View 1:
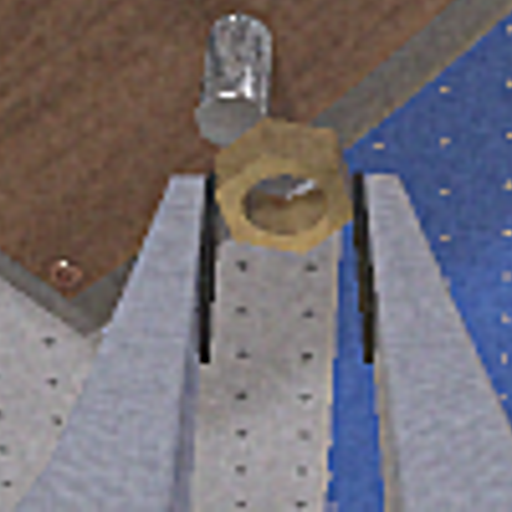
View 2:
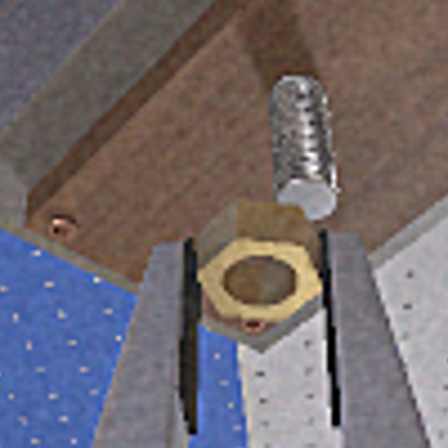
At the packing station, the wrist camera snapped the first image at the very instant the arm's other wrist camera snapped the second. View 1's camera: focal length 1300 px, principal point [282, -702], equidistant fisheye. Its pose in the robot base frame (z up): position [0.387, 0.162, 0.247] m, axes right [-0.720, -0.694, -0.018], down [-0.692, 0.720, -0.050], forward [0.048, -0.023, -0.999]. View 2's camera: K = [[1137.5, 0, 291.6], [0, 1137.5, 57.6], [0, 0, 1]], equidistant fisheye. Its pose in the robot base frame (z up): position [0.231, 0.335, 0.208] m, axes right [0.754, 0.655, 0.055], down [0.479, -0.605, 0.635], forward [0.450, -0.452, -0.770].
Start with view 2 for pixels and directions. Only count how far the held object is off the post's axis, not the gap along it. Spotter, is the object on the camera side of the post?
Yes
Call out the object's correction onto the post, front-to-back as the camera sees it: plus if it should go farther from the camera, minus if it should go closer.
+1.7 mm
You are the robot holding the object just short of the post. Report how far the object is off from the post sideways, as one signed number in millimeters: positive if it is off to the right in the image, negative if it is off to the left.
-7.4 mm
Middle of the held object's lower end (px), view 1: [284, 166]
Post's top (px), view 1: [232, 121]
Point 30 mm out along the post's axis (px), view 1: [218, 251]
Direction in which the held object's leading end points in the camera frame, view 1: [0.00, -0.01, 1.00]
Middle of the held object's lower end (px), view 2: [259, 239]
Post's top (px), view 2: [306, 201]
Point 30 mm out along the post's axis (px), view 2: [320, 361]
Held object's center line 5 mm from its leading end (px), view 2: [260, 263]
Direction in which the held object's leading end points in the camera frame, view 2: [-0.03, -0.59, 0.80]
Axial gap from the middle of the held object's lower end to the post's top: 8.6 mm
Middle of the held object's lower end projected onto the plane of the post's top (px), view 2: [257, 196]
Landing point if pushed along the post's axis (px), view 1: [285, 133]
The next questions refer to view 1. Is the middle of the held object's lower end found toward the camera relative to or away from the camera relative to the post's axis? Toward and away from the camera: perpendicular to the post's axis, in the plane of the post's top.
Away
